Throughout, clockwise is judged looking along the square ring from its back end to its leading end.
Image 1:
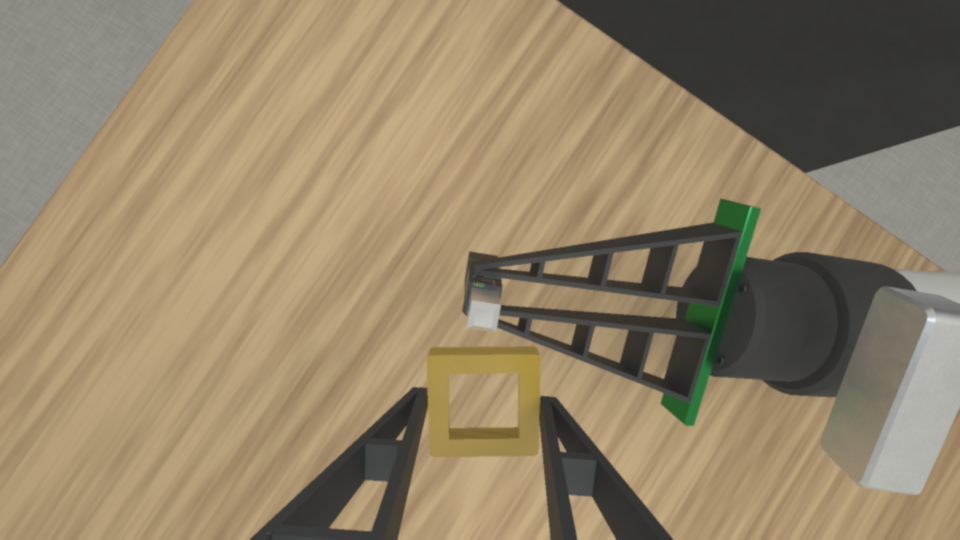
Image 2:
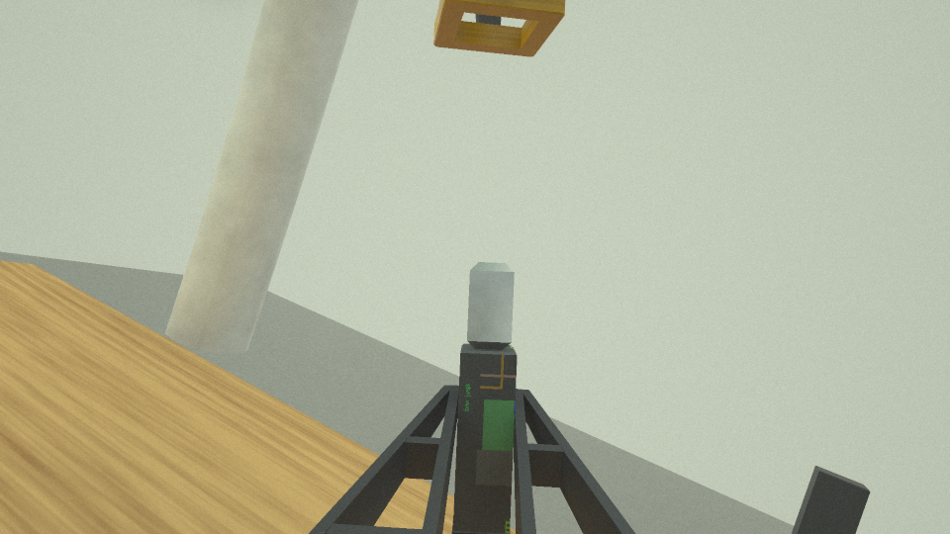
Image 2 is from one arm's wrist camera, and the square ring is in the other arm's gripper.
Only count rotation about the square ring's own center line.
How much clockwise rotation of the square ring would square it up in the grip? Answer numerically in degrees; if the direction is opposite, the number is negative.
4
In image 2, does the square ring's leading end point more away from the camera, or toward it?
toward
